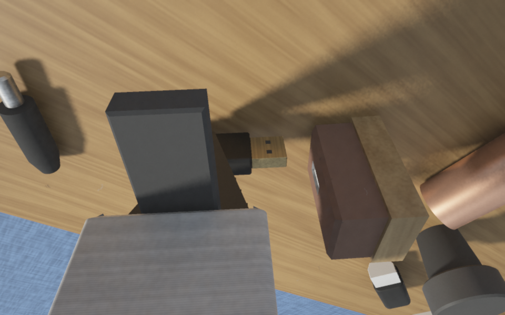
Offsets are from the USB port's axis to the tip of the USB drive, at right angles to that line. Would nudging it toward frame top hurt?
Yes

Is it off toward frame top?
Yes

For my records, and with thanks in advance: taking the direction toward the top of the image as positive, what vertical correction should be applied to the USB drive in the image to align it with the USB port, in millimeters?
-10.2 mm

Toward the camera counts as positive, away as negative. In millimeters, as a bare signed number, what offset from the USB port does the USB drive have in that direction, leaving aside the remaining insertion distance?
5.1

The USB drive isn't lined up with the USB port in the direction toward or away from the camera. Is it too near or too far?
Too near
